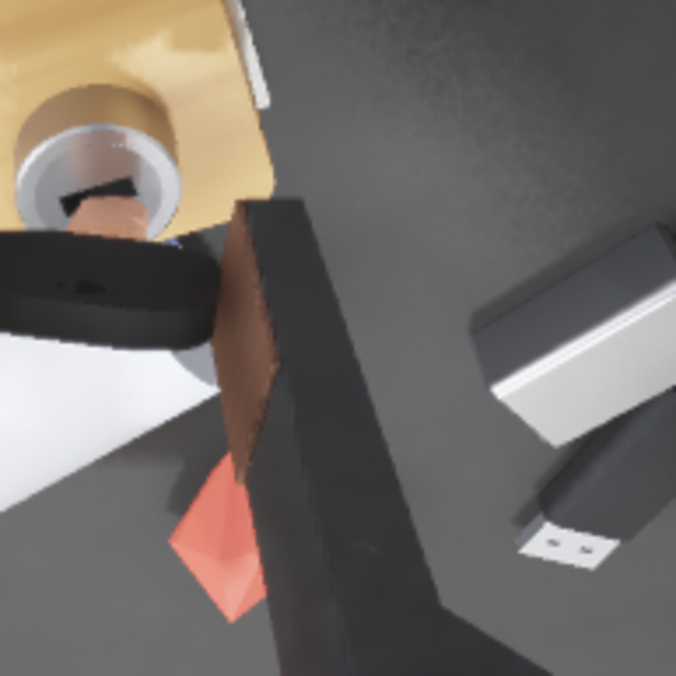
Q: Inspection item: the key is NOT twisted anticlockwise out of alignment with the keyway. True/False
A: True
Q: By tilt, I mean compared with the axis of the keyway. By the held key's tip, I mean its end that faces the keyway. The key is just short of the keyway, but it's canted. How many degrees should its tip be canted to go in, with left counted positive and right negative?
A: +7°
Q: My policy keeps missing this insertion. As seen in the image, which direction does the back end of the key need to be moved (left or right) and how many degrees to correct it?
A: Right, 7 degrees
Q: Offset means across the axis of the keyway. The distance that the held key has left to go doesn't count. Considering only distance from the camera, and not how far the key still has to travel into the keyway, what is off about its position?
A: It is too far from the camera
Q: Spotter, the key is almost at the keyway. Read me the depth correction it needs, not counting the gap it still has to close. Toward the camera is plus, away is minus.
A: +1.2 mm
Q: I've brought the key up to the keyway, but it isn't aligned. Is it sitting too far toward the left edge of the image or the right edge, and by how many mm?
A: The right edge, 2.4 mm
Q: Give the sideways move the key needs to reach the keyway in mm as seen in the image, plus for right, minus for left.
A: -2.4 mm
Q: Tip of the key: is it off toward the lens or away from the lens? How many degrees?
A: Away from the lens, 25°
